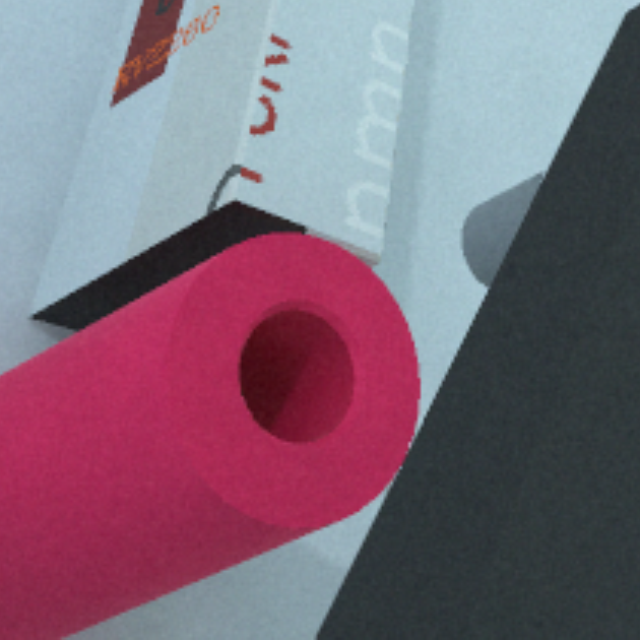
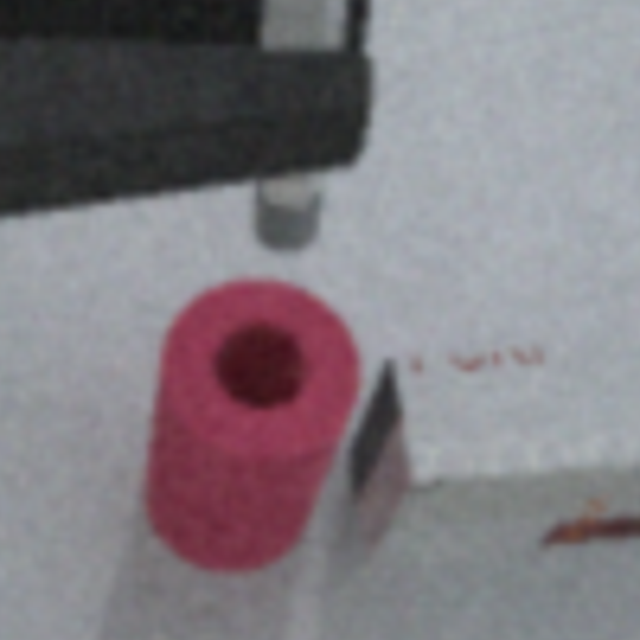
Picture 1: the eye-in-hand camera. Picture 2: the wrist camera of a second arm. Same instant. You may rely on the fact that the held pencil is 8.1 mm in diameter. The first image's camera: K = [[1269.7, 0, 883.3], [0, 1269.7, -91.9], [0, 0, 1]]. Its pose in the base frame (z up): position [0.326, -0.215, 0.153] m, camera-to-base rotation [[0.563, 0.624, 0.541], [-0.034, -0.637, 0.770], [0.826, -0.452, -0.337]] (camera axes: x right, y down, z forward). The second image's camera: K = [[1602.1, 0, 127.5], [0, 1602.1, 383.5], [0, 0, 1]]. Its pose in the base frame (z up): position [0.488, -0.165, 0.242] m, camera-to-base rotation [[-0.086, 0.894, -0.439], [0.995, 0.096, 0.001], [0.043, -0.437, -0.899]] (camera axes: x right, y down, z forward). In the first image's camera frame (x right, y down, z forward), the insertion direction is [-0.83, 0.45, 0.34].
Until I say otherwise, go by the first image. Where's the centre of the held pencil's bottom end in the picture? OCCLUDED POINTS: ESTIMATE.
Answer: (493, 250)

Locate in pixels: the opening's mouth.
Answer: (304, 372)

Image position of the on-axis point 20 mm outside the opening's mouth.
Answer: (452, 299)

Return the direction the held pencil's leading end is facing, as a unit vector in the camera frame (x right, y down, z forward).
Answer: [-0.78, 0.44, 0.44]

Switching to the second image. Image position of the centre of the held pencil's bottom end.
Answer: (285, 231)

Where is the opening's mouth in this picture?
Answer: (261, 365)

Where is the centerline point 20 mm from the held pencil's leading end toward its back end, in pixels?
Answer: (294, 125)

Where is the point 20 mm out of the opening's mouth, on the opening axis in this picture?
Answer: (279, 294)

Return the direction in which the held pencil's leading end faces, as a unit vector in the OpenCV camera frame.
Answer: [0.03, 0.51, 0.86]

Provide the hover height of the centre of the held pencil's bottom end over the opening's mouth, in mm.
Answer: 29

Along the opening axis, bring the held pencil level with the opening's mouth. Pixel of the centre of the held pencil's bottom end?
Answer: (258, 341)

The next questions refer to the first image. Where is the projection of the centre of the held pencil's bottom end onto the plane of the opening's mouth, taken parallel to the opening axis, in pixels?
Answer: (270, 361)

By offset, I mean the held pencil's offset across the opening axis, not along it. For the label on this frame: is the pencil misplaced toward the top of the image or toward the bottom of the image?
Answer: Top

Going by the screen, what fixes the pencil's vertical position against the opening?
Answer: Bring it lower

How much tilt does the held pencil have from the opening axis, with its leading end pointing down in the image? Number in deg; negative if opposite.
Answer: 0

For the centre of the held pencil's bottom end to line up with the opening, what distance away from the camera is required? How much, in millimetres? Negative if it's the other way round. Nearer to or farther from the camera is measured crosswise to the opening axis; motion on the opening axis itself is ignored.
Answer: 3

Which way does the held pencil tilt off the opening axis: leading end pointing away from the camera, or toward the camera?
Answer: Away

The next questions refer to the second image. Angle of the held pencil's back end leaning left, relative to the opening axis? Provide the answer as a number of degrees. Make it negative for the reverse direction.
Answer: 5
